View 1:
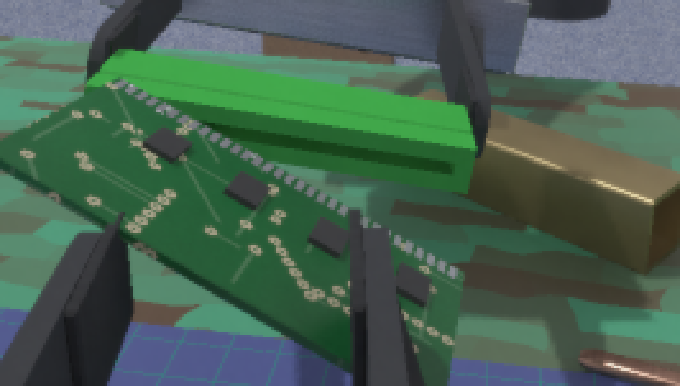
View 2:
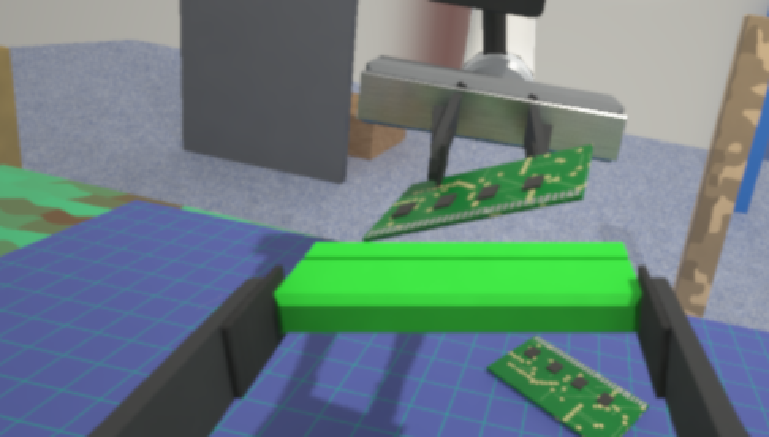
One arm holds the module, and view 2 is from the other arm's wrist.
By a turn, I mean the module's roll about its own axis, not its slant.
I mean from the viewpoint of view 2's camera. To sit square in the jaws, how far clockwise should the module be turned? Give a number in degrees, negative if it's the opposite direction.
+27.8
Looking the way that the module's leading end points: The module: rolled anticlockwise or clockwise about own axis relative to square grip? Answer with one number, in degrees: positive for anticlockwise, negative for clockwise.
-27.8
